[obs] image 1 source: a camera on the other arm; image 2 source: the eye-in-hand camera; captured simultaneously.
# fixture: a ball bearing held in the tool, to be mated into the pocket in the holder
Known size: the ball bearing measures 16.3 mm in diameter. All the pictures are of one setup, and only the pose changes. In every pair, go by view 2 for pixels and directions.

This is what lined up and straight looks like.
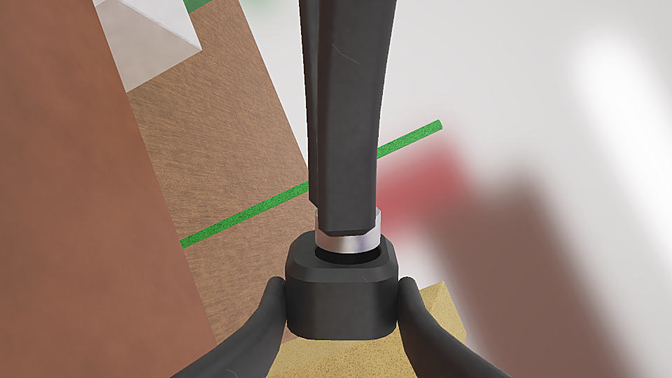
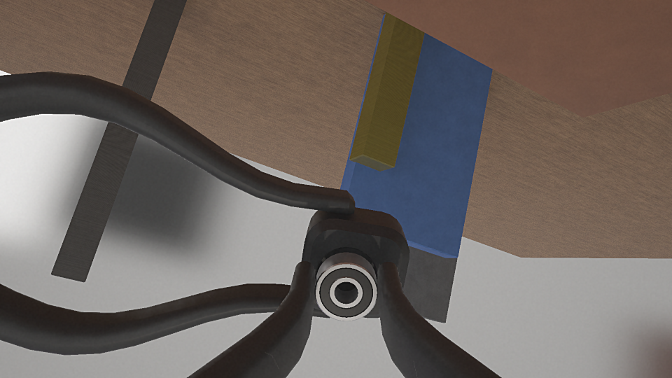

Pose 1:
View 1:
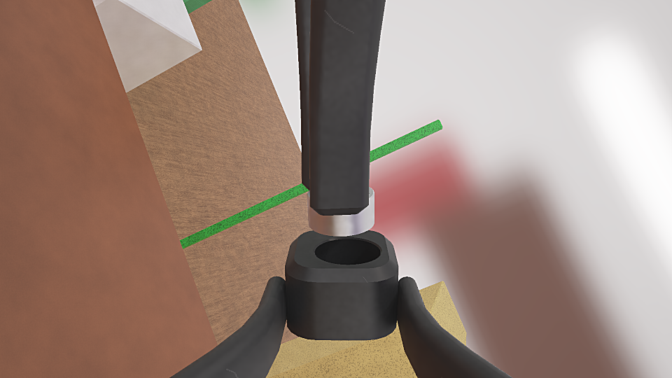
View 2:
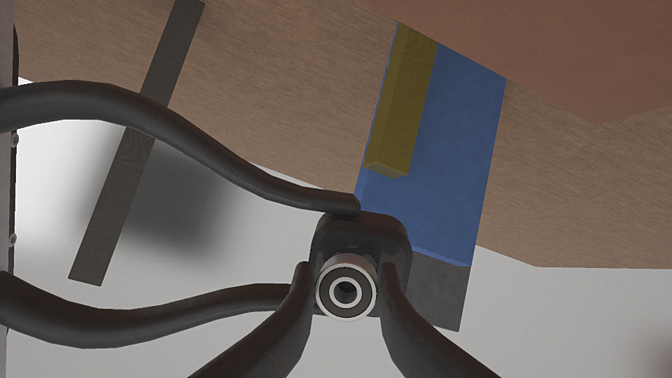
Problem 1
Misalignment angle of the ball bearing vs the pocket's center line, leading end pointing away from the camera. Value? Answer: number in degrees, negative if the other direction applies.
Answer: 1.8
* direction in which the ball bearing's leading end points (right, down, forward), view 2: [0.12, -0.17, 0.98]

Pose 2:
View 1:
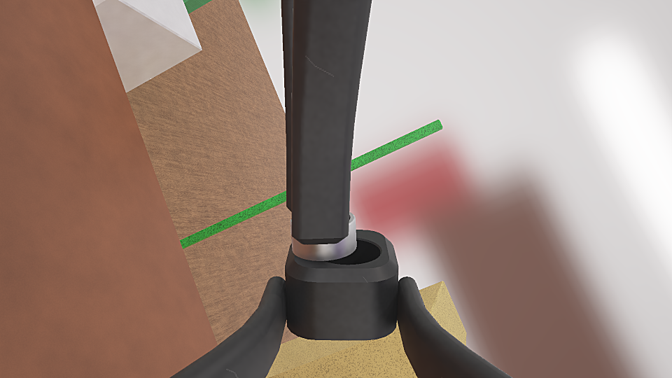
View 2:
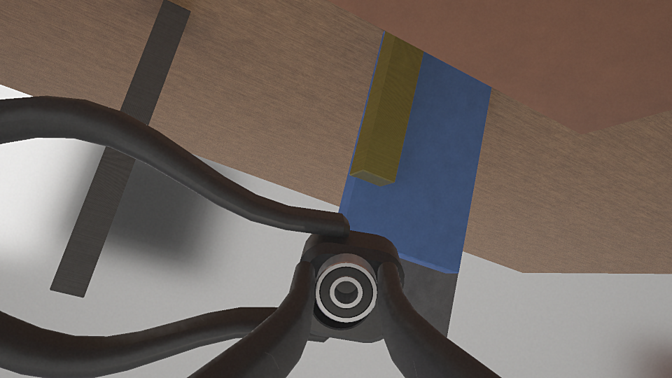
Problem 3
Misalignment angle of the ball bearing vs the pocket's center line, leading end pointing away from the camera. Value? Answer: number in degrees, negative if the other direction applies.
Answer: 2.7
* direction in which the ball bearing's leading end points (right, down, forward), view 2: [0.03, -0.15, 0.99]

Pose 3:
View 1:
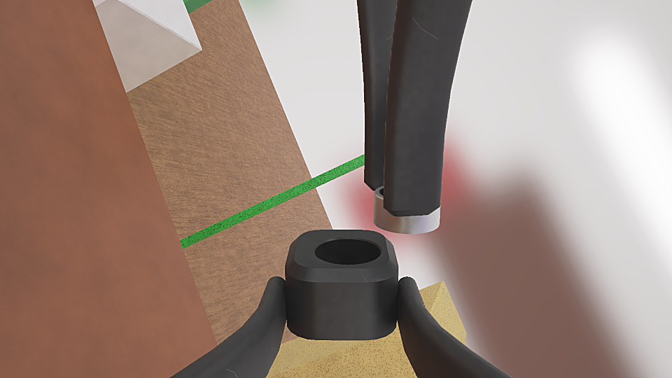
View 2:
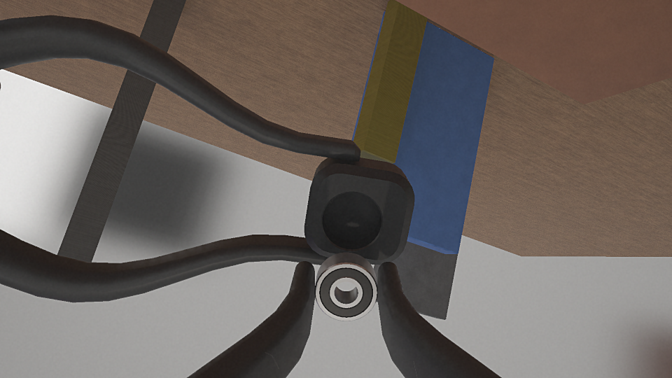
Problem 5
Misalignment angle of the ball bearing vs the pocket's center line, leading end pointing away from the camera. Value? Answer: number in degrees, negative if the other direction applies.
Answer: 0.0
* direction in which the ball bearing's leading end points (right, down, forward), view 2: [0.02, -0.22, 0.97]

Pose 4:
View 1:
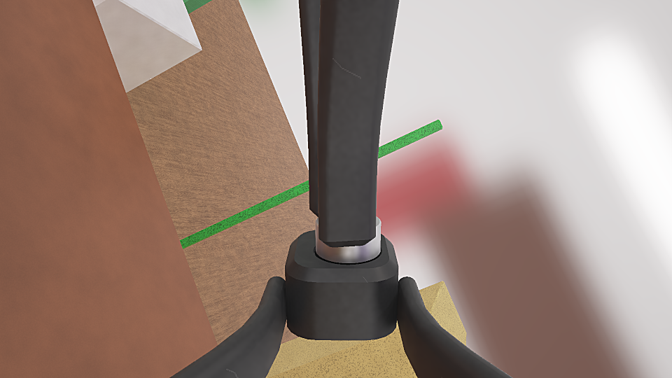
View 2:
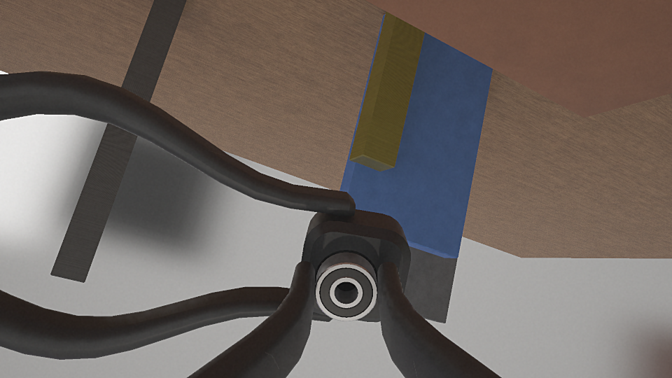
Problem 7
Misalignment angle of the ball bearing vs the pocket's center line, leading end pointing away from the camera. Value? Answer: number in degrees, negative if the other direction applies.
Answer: 0.0
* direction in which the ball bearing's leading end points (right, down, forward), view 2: [0.02, -0.22, 0.97]

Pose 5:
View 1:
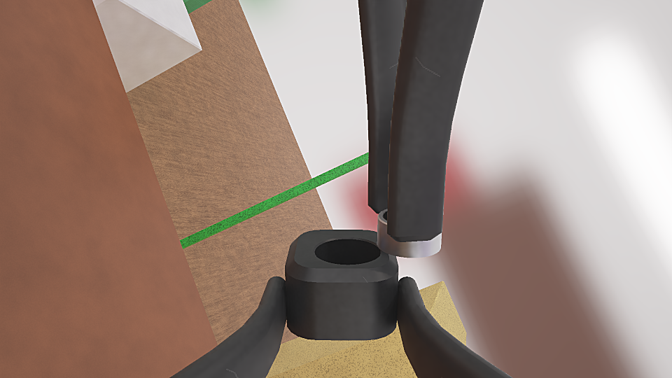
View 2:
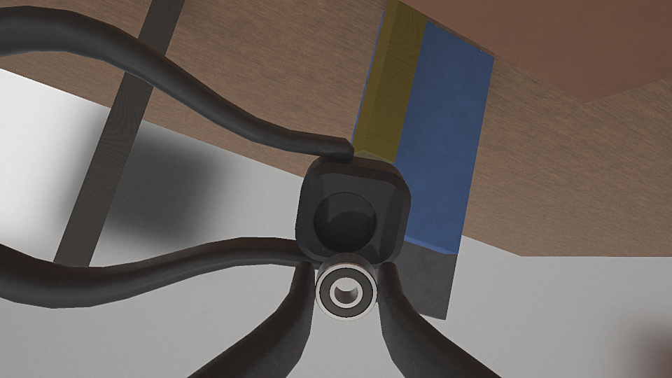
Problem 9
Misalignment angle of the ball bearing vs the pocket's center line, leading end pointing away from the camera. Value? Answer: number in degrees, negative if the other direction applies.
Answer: 0.1
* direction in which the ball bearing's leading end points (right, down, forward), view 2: [0.03, -0.22, 0.97]
